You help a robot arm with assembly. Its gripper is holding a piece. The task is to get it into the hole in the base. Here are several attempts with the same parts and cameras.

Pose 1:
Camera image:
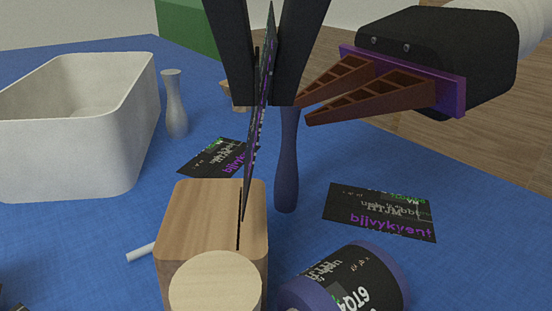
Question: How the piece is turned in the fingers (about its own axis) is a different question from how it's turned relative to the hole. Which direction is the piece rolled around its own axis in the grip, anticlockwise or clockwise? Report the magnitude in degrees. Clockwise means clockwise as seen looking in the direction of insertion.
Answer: 1° clockwise
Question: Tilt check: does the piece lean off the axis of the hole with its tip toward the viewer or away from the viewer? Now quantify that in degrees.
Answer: 8° away
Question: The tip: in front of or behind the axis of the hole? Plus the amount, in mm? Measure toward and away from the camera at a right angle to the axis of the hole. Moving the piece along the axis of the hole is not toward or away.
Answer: 3 mm in front

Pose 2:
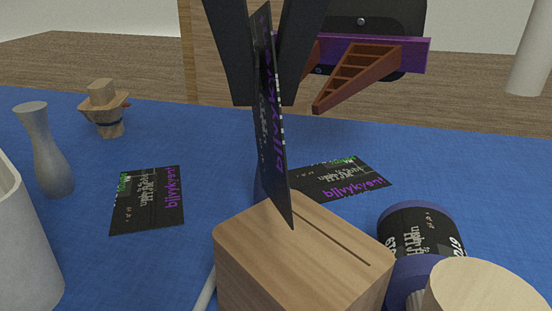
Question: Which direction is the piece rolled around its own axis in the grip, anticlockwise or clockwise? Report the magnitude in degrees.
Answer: 12° anticlockwise
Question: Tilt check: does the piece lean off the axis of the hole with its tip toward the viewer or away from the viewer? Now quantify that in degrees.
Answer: 14° toward

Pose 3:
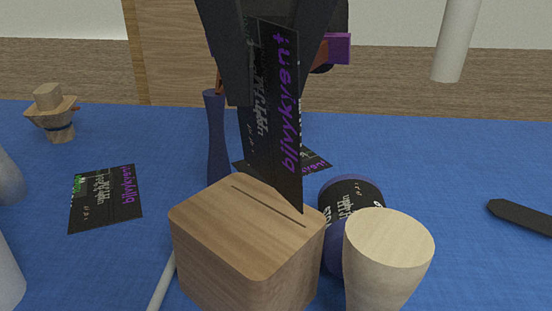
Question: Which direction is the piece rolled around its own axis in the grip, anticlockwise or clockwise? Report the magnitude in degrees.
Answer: 32° anticlockwise
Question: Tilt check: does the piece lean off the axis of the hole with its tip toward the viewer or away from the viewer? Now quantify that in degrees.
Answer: 7° away
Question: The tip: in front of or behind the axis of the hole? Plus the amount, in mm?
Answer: 2 mm in front

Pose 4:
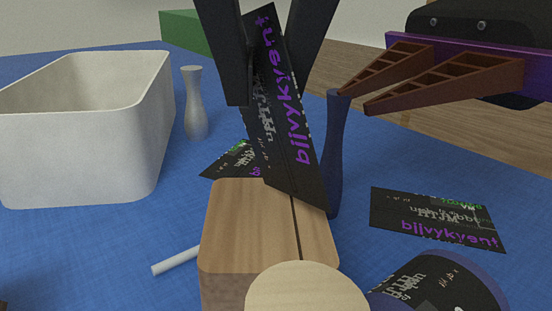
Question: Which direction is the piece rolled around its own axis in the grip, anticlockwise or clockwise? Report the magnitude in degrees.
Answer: 31° anticlockwise
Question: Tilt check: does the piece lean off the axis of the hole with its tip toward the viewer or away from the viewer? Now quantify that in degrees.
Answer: 5° toward
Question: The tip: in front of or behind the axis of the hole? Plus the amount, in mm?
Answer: 7 mm behind

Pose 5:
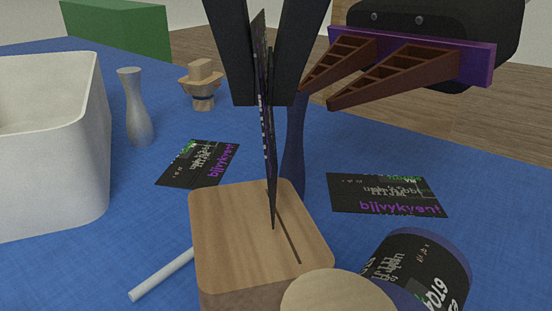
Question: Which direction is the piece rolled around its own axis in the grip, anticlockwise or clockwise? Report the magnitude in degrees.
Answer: 5° clockwise
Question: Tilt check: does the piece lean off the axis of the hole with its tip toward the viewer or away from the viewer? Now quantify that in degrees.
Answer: 2° toward
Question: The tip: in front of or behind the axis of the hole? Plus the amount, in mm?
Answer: 12 mm behind

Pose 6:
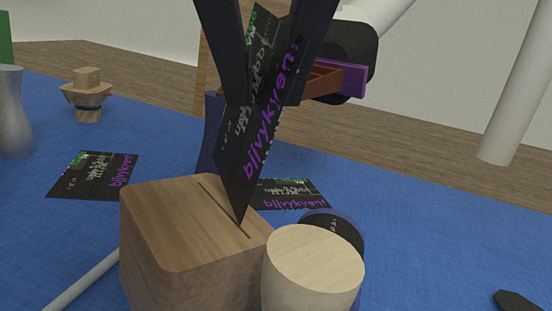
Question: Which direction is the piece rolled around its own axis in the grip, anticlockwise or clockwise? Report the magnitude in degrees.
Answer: 20° anticlockwise
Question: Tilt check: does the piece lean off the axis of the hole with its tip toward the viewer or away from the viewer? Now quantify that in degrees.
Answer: 8° away
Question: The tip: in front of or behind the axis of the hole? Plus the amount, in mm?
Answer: 3 mm behind

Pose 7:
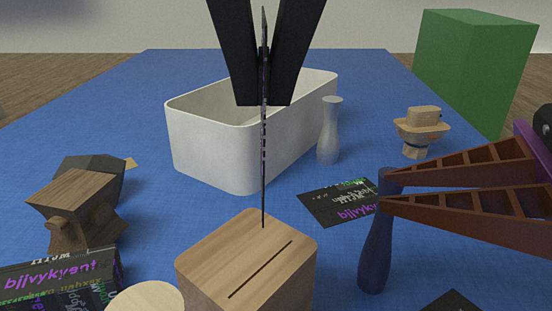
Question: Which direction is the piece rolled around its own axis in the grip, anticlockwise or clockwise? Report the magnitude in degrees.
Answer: 0°
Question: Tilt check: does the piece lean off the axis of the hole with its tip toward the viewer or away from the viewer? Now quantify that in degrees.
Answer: 1° away
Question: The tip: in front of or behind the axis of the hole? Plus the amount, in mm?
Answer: 7 mm behind

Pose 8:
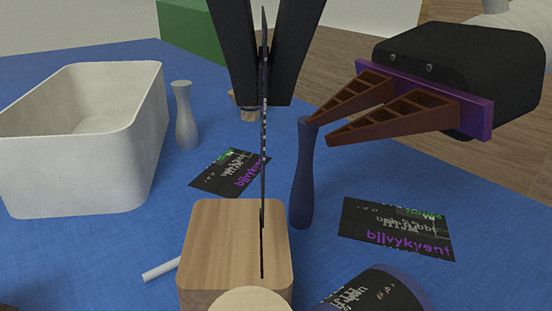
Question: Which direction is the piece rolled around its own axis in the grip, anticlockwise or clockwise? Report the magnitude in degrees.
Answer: 0°
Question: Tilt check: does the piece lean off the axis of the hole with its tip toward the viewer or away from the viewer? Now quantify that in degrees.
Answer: 0°
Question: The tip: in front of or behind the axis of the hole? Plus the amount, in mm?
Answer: 0 mm
